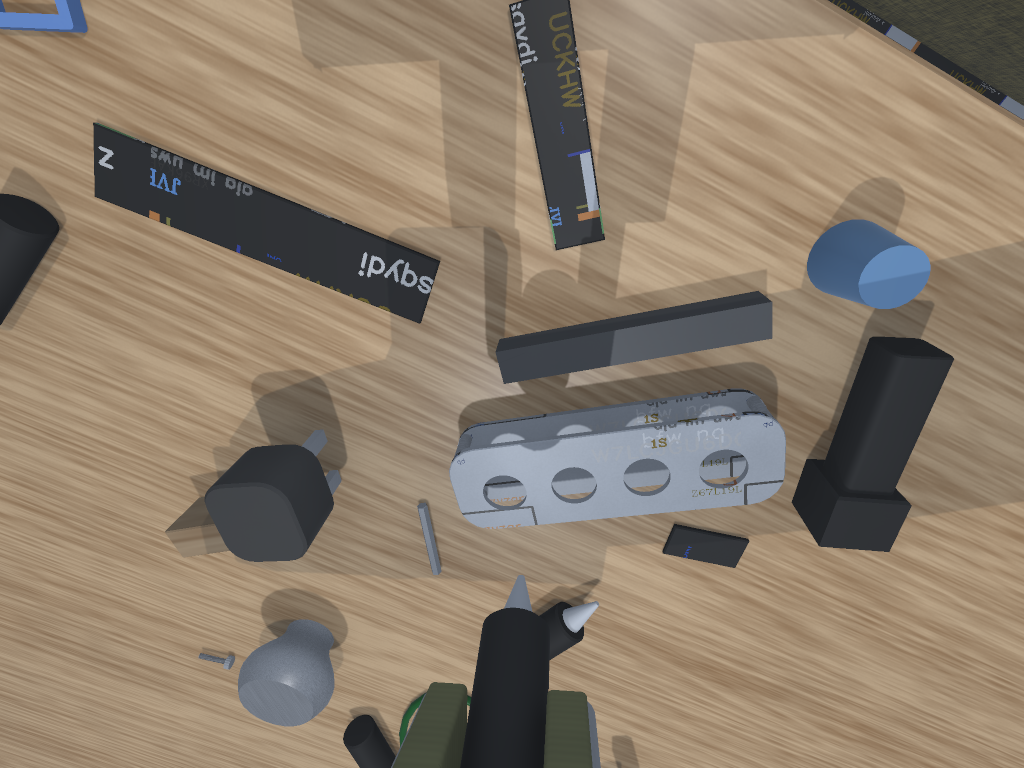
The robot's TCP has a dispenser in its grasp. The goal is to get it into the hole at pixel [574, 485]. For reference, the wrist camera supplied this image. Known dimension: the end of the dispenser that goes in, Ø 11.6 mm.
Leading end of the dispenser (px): (521, 577)
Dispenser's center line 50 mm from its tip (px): (505, 748)
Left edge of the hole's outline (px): (551, 484)
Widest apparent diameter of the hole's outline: 45 px
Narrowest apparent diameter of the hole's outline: 36 px
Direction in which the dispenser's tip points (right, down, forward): [0.09, -0.49, 0.87]
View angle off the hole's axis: 38 degrees
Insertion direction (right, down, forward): [0.09, -0.44, 0.89]
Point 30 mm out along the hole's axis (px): (575, 540)
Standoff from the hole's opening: 41.8 mm
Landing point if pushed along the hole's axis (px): (529, 495)
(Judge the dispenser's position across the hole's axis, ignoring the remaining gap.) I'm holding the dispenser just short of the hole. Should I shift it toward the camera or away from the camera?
I should shift it toward the camera.
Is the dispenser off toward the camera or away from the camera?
away from the camera
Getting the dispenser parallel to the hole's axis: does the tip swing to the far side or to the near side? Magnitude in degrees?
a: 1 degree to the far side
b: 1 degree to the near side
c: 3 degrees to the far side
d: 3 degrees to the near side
c
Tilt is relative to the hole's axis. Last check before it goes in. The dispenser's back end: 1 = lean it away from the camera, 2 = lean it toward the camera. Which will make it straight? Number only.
2
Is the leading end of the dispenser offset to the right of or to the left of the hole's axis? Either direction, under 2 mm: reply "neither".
Left
